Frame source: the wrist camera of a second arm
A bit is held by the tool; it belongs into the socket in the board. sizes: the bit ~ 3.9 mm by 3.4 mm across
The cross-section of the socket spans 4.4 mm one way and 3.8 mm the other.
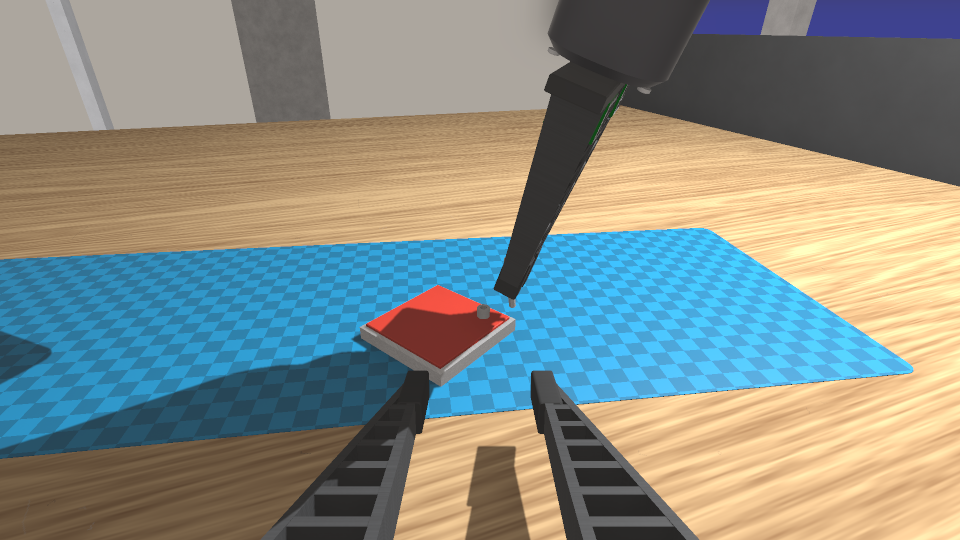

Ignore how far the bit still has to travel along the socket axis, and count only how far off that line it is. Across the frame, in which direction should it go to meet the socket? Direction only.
left

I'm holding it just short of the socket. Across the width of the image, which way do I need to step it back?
To the left.

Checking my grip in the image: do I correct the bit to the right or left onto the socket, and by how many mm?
Left, 17.0 mm
